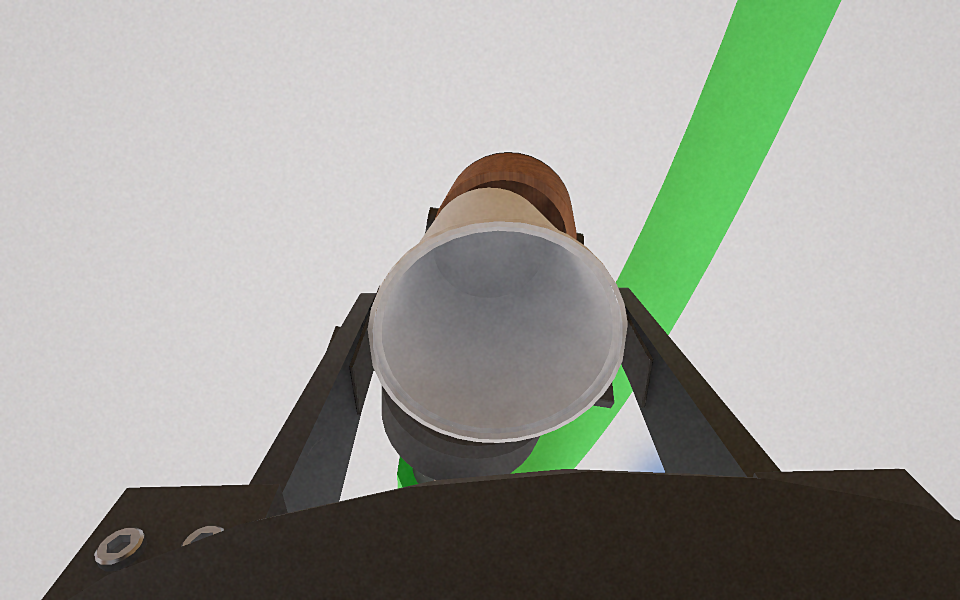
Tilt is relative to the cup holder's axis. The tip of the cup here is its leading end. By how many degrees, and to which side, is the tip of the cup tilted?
7° to the left

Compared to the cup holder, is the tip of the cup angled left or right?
Left.

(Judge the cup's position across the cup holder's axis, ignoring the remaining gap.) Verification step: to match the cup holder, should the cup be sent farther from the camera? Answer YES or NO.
NO

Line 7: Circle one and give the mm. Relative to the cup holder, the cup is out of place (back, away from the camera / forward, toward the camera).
Back, away from the camera, 1 mm

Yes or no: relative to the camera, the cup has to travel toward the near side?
Yes

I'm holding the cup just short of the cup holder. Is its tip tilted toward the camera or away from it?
Away from the camera.

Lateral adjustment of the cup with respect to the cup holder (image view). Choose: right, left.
Right
